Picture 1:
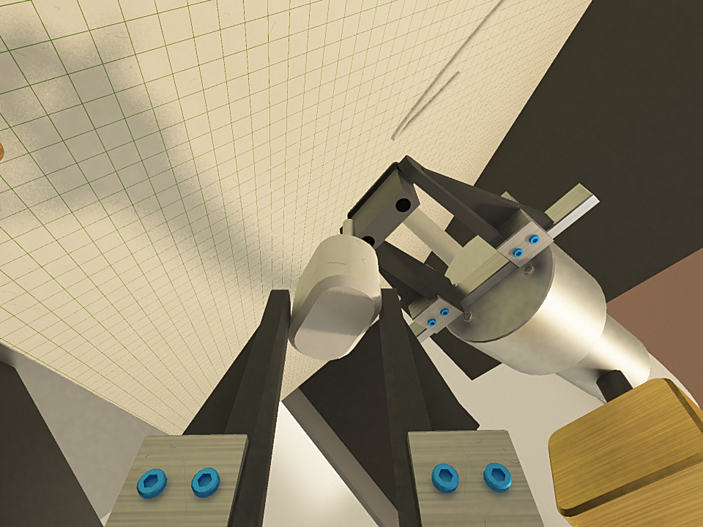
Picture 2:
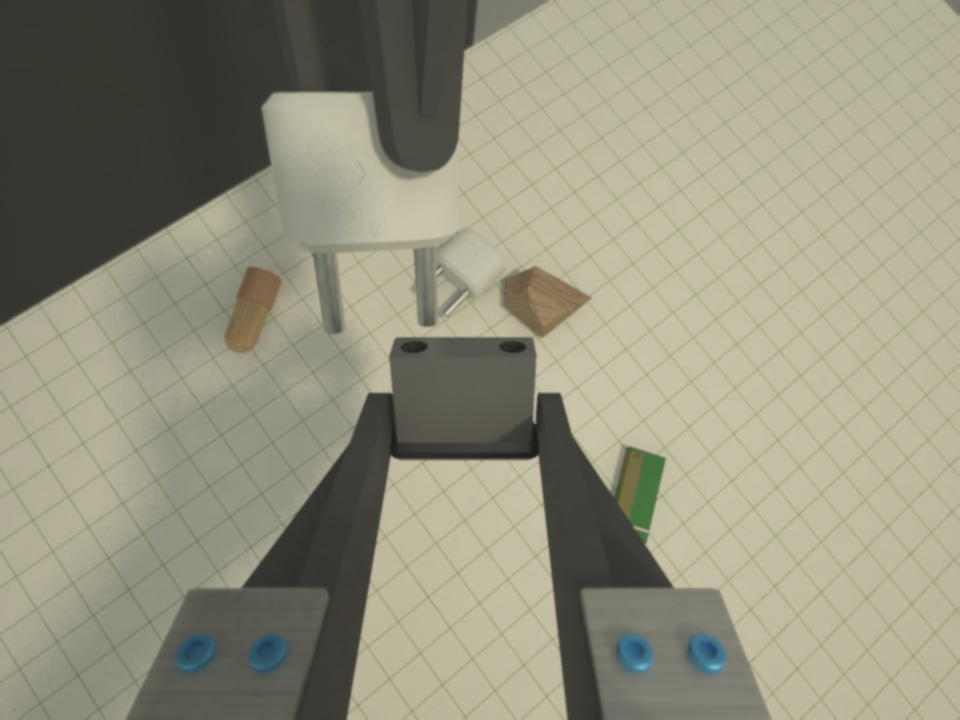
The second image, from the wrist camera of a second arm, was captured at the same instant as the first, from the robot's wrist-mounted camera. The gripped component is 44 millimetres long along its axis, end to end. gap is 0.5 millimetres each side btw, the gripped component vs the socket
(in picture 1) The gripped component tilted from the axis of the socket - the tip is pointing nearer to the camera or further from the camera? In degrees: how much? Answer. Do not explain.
0 deg

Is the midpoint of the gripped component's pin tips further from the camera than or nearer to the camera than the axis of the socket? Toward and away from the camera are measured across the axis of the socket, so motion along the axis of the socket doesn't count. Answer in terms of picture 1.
Further

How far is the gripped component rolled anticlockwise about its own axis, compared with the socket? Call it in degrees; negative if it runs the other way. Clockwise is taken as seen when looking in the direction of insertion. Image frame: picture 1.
+11

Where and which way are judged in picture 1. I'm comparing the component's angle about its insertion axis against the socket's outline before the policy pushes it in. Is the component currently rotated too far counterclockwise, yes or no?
Yes.

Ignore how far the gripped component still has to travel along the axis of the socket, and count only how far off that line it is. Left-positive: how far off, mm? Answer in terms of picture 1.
17.7 mm

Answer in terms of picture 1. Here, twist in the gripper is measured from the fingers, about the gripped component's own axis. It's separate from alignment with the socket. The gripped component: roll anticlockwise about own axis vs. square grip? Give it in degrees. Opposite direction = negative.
-28

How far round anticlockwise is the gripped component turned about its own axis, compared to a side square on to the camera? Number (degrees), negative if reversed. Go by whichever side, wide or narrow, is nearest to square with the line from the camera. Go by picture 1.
-24
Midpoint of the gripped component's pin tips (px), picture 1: x=336, y=243
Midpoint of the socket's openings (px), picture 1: x=384, y=224
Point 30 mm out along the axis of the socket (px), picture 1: x=393, y=273
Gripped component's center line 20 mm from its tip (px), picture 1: x=335, y=275
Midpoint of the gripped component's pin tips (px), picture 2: x=382, y=327
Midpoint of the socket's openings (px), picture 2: x=463, y=346
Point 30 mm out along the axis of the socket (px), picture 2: x=460, y=186
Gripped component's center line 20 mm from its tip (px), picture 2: x=373, y=231
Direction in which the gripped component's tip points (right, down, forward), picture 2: [0.00, 0.89, 0.46]
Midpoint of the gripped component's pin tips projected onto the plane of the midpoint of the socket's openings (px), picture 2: x=382, y=328
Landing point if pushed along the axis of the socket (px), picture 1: x=336, y=243
